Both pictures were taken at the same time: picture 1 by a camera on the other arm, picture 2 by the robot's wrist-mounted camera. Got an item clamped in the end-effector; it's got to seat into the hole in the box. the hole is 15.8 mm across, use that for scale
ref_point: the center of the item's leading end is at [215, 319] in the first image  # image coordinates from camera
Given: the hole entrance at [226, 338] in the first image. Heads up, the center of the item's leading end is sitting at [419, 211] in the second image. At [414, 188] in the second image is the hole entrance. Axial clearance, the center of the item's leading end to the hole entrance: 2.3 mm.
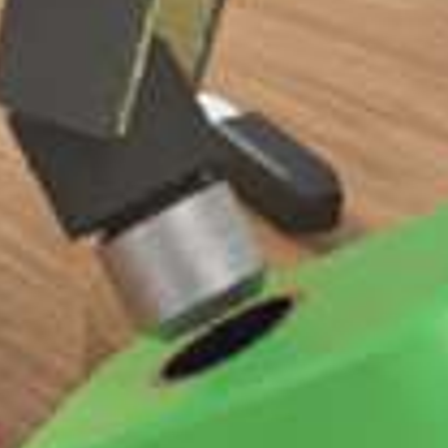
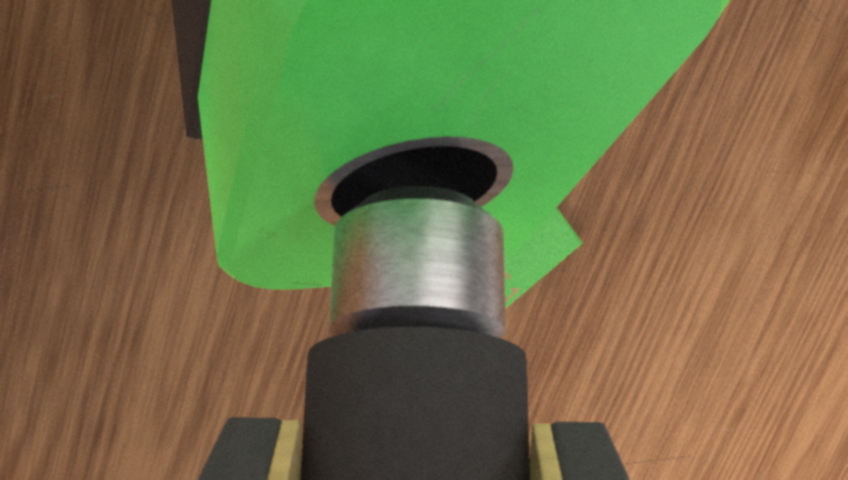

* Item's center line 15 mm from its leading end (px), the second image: [416, 370]
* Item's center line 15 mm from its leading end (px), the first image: [145, 190]
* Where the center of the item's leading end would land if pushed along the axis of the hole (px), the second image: [414, 188]

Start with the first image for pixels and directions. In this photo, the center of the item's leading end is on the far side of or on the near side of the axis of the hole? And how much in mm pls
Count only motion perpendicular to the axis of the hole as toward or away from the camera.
0 mm
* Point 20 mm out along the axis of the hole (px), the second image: [458, 396]

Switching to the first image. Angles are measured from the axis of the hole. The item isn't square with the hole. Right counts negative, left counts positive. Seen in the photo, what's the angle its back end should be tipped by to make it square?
2.5°

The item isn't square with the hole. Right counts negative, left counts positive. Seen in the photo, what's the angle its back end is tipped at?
-2.5°
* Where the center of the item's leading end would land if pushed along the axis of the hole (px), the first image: [226, 338]

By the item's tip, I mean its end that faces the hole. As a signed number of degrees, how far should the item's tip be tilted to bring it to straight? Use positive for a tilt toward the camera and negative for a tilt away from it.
-11.5°
